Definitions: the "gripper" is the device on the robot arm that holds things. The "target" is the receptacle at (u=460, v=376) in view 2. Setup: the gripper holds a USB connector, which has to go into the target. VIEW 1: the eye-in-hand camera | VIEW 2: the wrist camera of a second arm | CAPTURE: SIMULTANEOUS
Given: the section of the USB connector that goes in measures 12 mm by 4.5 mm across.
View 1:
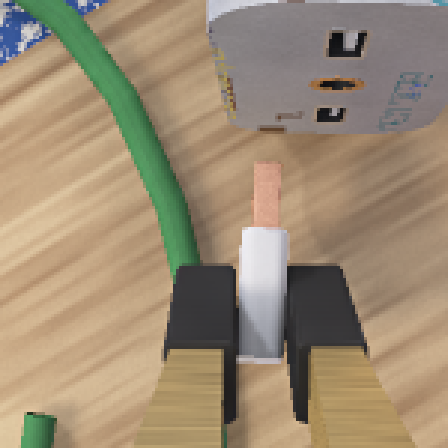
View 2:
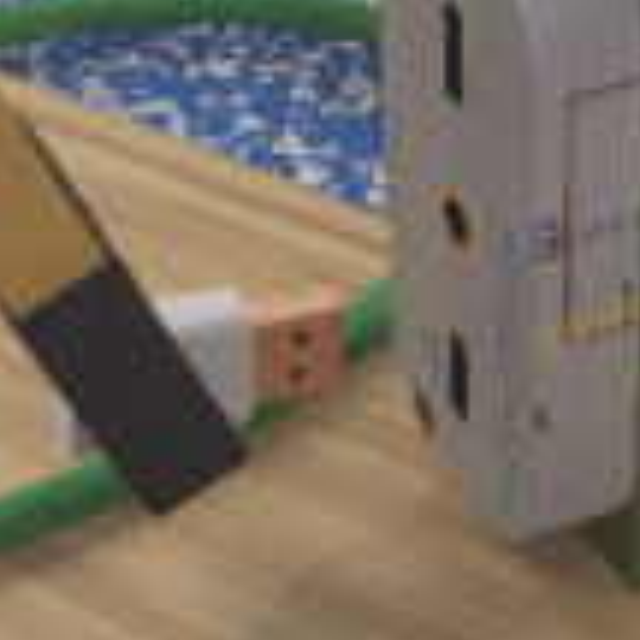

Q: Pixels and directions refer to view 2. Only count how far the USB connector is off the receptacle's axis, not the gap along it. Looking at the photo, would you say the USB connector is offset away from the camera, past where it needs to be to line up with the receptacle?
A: Yes

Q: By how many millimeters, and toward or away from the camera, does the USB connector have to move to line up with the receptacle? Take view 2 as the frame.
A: 7 mm toward the camera.

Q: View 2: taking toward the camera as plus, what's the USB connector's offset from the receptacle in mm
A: -7 mm

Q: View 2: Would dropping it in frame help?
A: Yes

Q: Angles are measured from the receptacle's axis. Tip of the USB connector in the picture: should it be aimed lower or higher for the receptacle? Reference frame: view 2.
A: higher

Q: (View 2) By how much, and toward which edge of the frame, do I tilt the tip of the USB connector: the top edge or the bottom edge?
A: 5° toward the top edge
